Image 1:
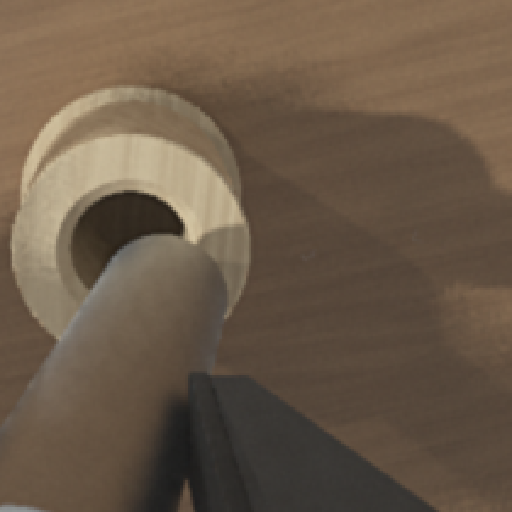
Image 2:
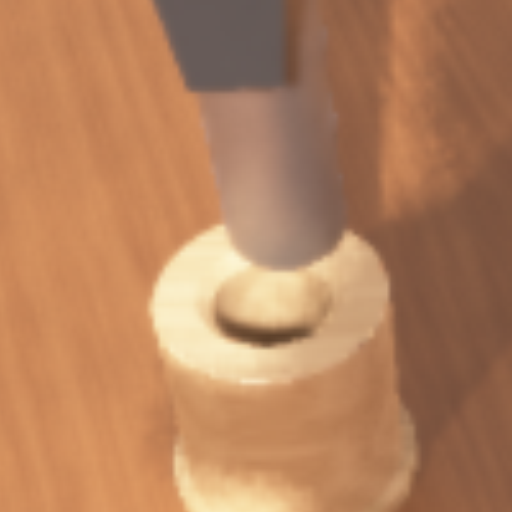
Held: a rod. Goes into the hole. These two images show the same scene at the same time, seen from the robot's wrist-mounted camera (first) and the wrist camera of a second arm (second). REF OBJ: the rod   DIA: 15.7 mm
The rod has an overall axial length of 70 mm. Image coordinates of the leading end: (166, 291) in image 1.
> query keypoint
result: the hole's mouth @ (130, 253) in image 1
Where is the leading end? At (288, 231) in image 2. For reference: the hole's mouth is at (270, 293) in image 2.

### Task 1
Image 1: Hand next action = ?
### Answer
Tilt the rod's rear end 9° right, pivoting on its leading end. Move the rod 4.3 mm left and 3.4 mm towards the camera. Then slide it straight in.
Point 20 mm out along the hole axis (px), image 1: (129, 302)
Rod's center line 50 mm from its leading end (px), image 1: (83, 480)
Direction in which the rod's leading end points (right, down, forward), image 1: [0.22, -0.24, 0.95]
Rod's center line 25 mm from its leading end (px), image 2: (266, 102)
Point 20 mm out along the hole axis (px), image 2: (252, 178)
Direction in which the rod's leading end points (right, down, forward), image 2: [0.02, 0.51, 0.86]
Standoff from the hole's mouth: 6.5 mm
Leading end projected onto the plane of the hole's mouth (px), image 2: (293, 267)
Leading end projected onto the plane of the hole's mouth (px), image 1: (164, 276)

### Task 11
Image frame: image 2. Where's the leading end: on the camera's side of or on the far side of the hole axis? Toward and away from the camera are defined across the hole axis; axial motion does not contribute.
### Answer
Far side
